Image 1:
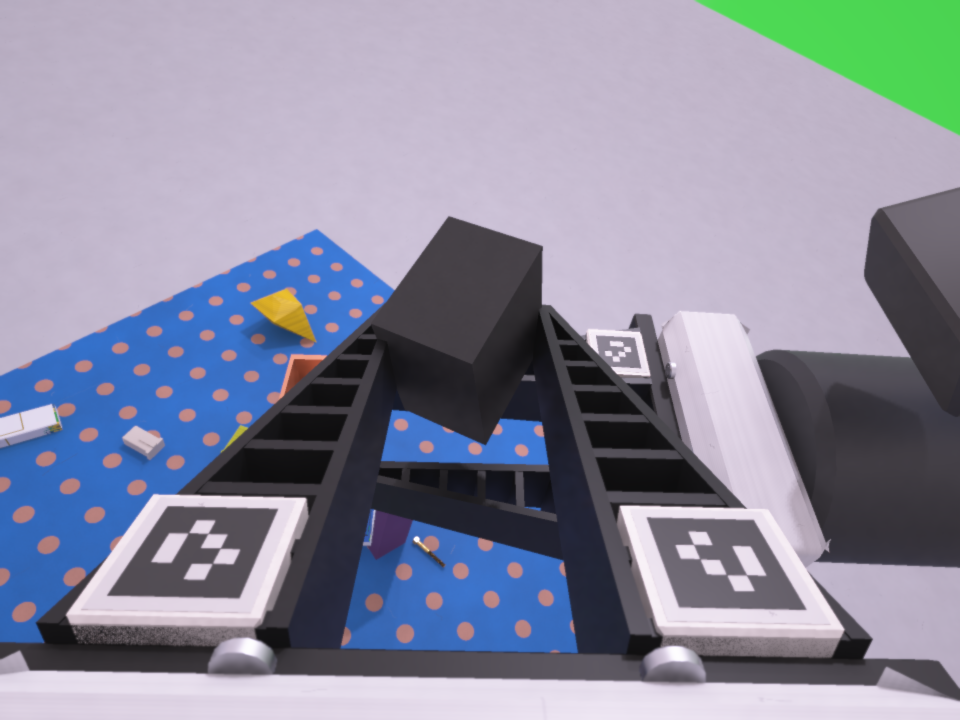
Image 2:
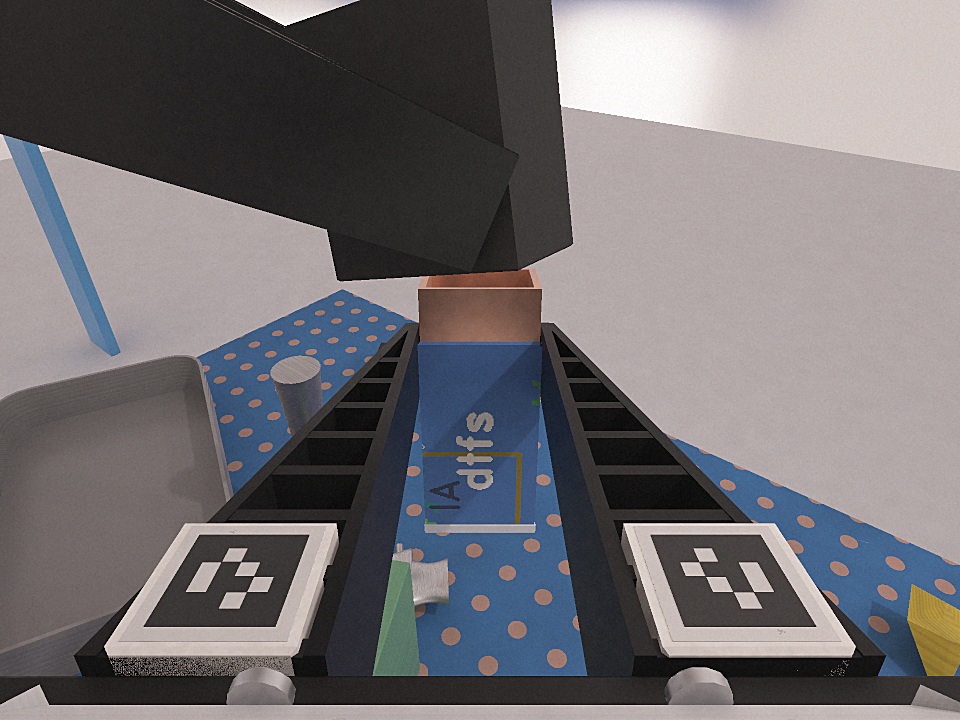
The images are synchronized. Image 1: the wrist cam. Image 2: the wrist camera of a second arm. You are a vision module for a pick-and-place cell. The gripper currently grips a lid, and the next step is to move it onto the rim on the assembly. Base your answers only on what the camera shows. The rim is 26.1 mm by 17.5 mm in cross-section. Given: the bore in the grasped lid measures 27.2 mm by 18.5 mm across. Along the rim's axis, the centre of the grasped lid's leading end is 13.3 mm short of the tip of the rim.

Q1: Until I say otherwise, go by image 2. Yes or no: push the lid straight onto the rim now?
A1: No. Tilt the lid's rear end 8° right and 6° closer to the camera, pivoting on its leading end. Roll it 27° counterclockwise, as seen from its rear end. Shift the lid 4.0 mm right and 40.7 mm farther from the camera. Then slide it straight on.
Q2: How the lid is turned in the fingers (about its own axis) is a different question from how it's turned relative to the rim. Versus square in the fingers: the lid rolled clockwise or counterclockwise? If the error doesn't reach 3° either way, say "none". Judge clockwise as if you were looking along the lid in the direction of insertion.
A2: clockwise
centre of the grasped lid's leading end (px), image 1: [474, 376]
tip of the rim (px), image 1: [314, 394]
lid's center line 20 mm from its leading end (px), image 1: [466, 327]
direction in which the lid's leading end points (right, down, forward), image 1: [0.08, 0.53, 0.84]
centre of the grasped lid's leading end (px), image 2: [457, 263]
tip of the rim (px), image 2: [479, 278]
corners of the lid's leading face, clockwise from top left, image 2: [337, 281], [414, 257], [573, 245], [518, 271]
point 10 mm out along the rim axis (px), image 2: [479, 233]
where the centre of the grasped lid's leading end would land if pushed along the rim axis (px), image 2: [458, 345]
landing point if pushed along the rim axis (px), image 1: [473, 409]
